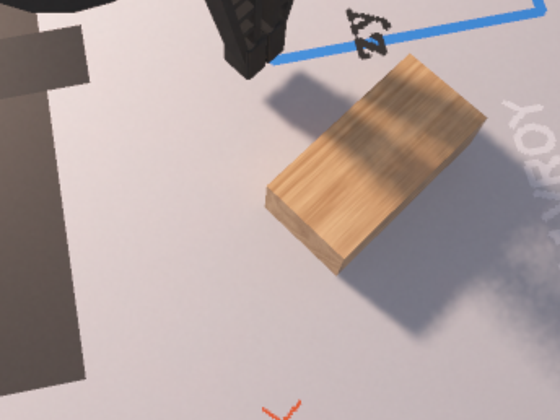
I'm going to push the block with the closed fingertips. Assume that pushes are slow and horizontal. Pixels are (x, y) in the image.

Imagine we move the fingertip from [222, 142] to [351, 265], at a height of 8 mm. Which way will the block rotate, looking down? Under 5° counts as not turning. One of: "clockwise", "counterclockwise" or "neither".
counterclockwise
